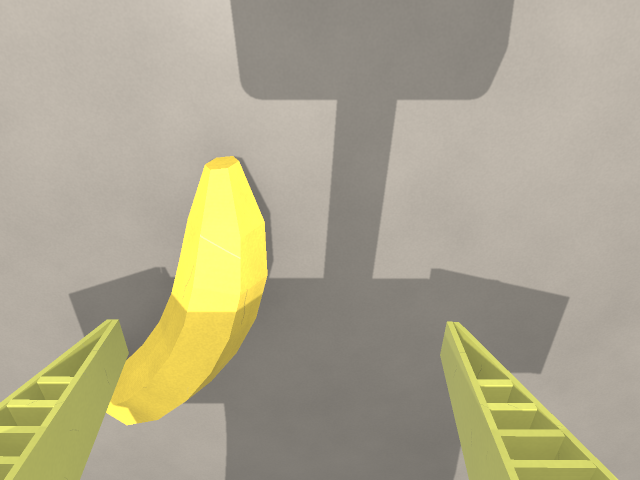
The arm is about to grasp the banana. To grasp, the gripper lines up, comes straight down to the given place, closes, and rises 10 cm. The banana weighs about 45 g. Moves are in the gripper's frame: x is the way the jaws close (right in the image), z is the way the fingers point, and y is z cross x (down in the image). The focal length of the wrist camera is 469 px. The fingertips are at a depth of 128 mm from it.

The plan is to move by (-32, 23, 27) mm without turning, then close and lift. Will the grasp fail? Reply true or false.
false
